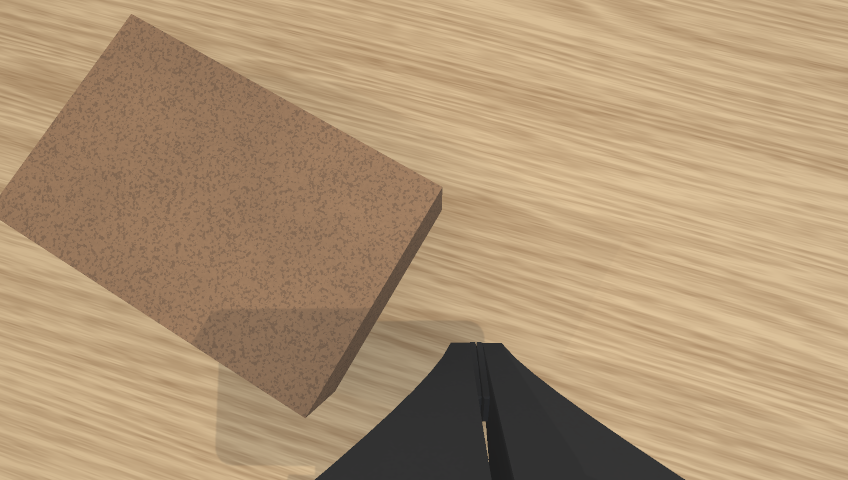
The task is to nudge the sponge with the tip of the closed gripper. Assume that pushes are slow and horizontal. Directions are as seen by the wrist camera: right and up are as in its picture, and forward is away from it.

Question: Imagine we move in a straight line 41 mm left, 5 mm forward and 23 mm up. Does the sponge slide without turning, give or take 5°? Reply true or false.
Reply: true

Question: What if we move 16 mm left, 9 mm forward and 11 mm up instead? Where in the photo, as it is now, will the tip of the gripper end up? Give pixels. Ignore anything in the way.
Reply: (418, 307)
